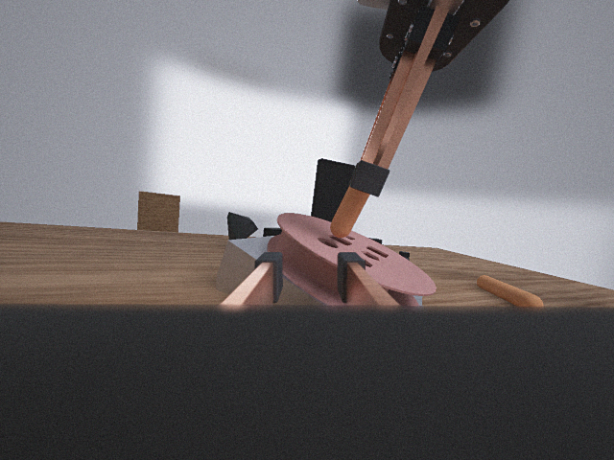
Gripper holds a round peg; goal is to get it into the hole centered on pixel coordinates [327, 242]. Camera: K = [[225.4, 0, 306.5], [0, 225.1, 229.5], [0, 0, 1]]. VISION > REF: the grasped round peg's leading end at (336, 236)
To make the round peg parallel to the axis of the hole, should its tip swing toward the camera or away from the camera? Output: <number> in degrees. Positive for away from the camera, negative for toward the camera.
-2
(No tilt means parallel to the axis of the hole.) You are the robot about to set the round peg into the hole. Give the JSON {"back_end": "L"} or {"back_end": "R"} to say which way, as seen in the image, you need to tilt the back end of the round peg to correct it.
{"back_end": "L"}
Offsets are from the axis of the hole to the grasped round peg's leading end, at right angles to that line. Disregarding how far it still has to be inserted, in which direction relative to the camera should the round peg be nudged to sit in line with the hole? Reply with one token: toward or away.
toward
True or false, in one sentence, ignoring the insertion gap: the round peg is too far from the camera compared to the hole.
True, it is too far from the camera.
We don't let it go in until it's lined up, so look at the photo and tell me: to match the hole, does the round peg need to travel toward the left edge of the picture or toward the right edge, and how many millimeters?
Toward the left edge, 4.1 mm
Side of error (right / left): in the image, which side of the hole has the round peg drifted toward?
Right
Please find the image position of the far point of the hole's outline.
(328, 240)
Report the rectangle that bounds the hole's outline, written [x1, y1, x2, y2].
[317, 237, 338, 248]
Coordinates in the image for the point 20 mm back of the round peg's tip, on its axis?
(347, 214)
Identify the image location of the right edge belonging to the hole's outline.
(338, 247)
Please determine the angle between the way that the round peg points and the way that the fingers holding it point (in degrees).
5
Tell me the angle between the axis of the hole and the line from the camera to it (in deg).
76
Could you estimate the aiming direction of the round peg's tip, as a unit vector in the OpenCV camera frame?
[-0.41, 0.87, 0.27]
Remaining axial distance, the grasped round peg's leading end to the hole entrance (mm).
4.7 mm
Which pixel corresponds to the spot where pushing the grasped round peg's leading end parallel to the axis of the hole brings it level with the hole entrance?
(333, 241)
